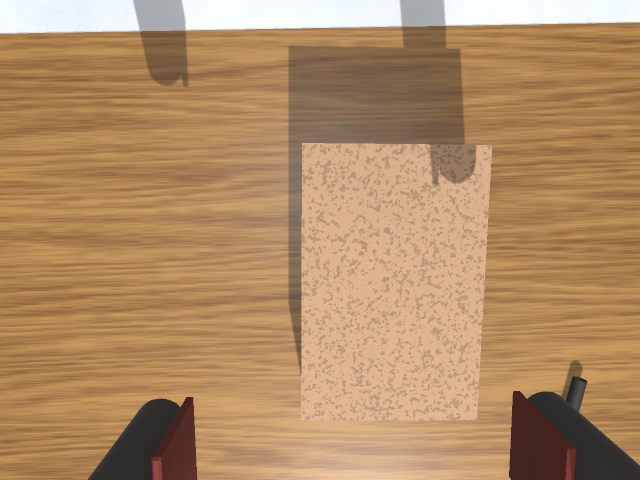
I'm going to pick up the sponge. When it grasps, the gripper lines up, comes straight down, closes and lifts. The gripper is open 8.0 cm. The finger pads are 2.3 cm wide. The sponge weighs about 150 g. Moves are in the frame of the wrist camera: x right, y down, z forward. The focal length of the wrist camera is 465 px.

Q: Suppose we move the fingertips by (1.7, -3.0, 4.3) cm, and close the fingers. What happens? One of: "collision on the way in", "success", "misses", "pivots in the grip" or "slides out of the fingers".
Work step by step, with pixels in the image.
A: Open fingertips: (277, 299) and (507, 295)
Their height above the table: 3.6 cm
Way in: clear.
Between the pads: nothing. They close 0.7 cm short of it.
Answer: misses

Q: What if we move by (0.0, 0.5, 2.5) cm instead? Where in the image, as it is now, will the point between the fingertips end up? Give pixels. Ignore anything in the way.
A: (348, 417)

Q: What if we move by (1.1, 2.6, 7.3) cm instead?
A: (366, 424)

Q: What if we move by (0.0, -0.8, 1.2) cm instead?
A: (350, 389)

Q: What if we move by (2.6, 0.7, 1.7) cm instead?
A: (440, 435)

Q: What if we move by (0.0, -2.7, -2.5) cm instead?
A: (363, 353)

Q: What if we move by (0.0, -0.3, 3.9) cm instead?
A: (346, 379)

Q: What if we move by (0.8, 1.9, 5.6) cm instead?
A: (364, 423)
